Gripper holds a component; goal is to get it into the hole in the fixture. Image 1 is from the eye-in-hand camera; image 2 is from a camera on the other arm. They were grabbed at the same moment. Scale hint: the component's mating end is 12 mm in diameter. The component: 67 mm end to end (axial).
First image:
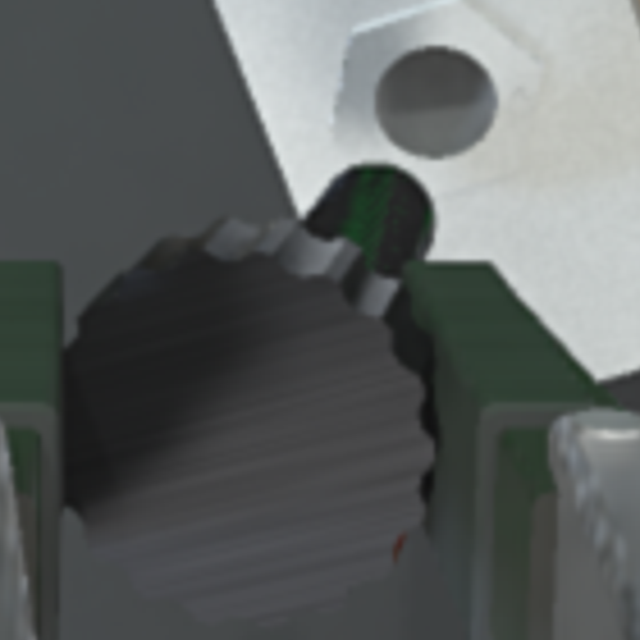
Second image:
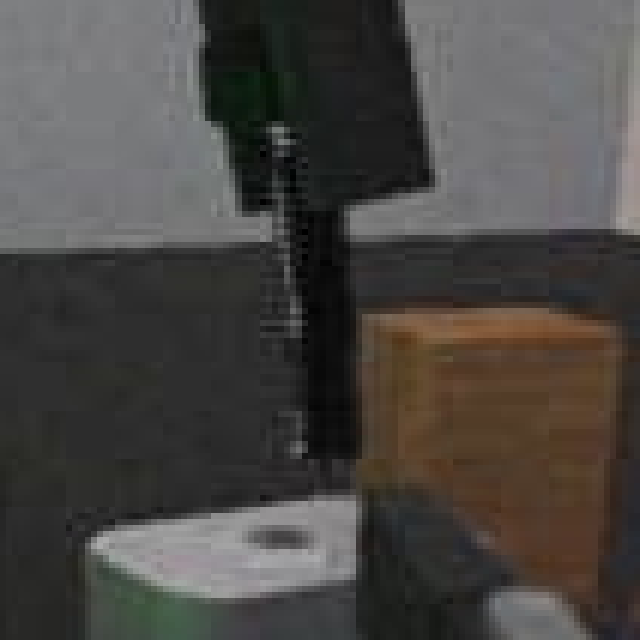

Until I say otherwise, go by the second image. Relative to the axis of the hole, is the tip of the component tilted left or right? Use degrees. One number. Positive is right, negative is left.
8

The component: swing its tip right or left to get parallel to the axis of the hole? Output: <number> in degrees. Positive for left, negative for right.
8

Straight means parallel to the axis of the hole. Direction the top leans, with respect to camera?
Toward the camera.

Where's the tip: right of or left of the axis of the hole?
right

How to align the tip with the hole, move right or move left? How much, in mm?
7.2 mm left

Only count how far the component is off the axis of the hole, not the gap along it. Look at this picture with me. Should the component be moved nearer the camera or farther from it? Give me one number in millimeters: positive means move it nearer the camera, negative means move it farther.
-3.4 mm

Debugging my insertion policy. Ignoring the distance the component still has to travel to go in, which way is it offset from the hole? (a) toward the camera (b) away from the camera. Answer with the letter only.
a
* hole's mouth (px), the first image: (435, 103)
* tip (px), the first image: (378, 218)
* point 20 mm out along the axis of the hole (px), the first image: (438, 183)
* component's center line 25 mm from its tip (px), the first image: (334, 286)
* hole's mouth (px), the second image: (279, 538)
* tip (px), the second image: (328, 454)
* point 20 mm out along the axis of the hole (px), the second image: (286, 421)
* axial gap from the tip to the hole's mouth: 15.8 mm
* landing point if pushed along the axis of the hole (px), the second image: (322, 547)
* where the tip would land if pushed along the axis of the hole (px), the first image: (379, 153)
